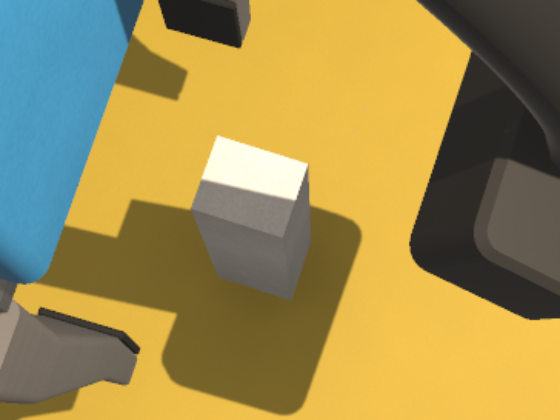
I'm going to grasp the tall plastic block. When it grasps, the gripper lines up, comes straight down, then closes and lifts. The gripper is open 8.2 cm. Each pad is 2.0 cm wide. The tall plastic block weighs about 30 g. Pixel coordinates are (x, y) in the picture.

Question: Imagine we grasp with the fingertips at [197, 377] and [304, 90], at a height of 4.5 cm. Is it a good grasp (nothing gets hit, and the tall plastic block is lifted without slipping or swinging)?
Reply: Yes
